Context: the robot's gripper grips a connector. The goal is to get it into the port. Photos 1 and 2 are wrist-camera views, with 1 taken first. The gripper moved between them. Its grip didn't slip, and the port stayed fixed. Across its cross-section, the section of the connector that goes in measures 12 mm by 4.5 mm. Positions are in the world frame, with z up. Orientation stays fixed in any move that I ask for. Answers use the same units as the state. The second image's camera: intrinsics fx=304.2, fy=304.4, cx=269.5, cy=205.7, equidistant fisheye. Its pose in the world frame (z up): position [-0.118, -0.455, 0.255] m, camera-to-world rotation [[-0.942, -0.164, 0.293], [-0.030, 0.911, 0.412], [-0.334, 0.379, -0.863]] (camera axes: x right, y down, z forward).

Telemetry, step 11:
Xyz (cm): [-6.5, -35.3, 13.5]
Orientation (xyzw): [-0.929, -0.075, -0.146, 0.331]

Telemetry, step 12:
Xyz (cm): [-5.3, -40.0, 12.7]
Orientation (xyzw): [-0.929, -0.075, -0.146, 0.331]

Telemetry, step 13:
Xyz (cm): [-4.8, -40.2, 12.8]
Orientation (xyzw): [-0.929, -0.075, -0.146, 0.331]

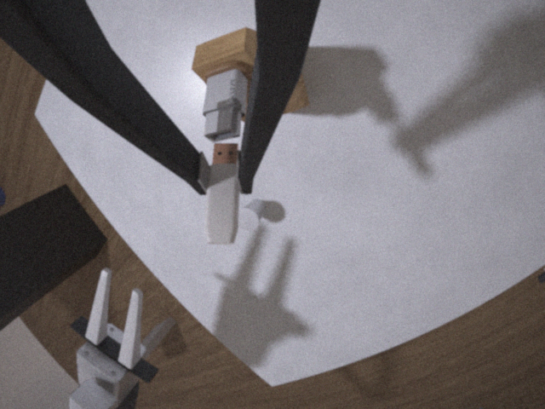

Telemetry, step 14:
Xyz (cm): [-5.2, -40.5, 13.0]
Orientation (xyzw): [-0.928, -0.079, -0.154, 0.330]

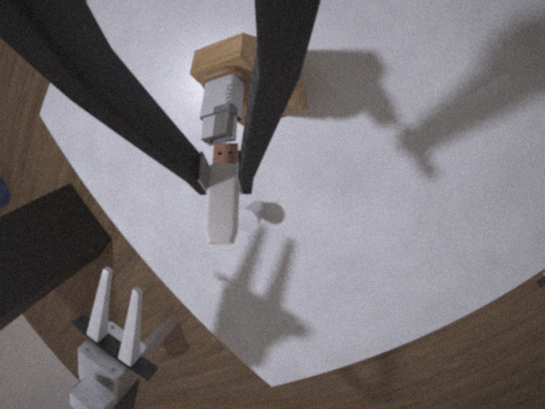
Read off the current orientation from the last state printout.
[-0.928, -0.079, -0.154, 0.330]
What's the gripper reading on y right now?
-40.5 cm
